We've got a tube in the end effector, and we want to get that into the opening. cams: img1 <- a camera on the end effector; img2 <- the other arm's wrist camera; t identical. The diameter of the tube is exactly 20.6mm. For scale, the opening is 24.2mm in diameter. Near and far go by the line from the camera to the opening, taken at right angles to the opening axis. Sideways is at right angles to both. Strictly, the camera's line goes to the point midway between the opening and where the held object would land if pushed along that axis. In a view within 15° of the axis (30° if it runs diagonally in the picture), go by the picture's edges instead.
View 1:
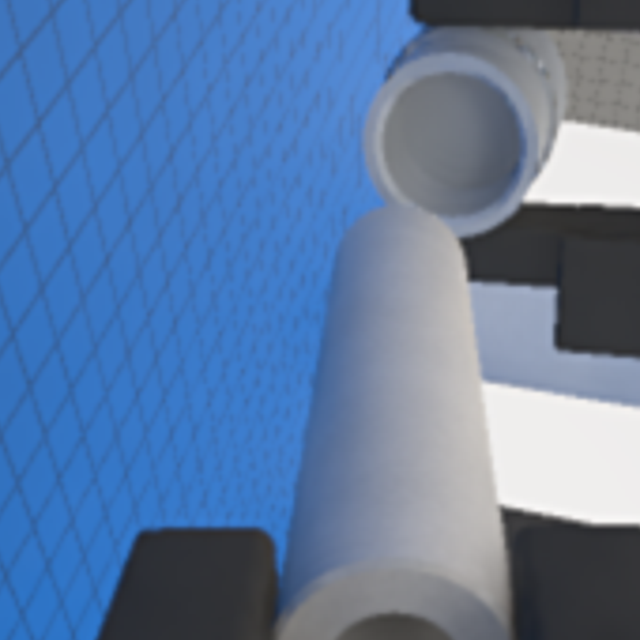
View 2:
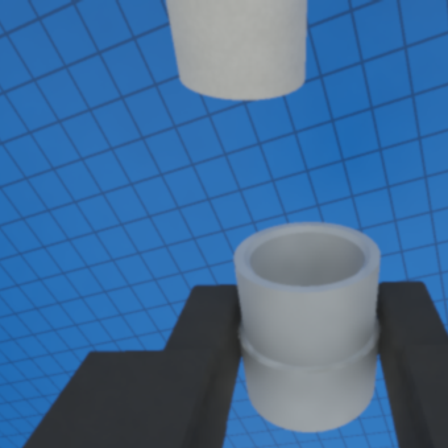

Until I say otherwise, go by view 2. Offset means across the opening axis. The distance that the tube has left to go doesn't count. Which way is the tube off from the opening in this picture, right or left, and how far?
Left, 10 mm

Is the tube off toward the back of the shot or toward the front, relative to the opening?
Toward the back

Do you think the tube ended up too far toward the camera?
No

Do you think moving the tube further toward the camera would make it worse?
No

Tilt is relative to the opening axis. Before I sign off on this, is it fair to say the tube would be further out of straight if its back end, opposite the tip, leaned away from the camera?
No

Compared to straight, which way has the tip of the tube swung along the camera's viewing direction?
Away from the camera

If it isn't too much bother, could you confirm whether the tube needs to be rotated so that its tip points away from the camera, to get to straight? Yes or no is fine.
No

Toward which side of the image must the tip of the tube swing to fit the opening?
Right

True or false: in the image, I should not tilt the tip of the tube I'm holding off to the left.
True
